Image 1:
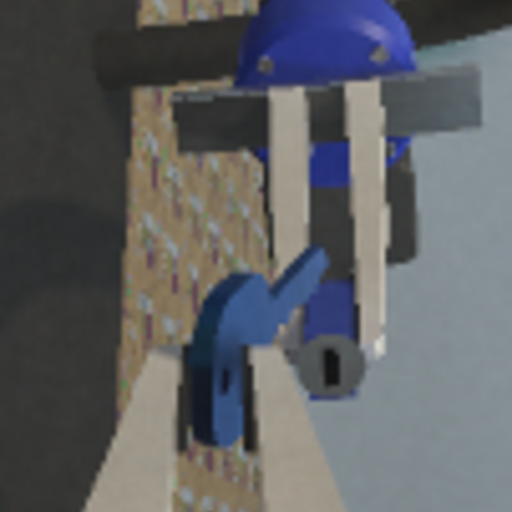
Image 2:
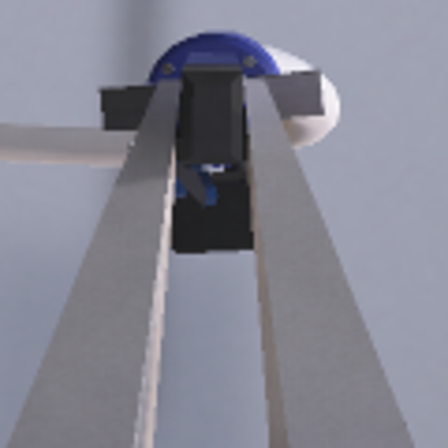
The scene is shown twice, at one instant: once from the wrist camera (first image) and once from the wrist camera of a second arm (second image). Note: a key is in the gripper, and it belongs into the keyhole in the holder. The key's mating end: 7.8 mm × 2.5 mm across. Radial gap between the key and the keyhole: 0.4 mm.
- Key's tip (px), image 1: [319, 261]
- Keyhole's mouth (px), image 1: [330, 366]
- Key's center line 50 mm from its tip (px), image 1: [217, 375]
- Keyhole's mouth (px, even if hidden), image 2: [212, 87]
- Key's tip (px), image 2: [211, 192]
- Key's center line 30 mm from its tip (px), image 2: [179, 163]
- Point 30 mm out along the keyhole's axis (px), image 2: [212, 75]
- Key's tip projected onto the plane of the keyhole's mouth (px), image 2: [211, 203]
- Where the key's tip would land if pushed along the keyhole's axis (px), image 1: [320, 246]

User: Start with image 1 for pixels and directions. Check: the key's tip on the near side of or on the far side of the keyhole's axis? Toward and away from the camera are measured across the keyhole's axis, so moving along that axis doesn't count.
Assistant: Near side

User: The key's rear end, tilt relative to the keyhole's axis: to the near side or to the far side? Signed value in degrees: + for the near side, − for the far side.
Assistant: -5

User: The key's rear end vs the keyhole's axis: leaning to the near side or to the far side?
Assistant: Far side

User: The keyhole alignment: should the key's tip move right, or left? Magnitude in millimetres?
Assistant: Right, 3.4 mm

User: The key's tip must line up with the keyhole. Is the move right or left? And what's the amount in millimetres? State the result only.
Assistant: Right, 3.4 mm

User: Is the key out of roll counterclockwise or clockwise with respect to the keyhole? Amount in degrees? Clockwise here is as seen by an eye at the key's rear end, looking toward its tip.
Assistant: Clockwise, 6°

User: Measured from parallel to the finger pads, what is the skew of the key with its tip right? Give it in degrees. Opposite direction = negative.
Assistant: 21
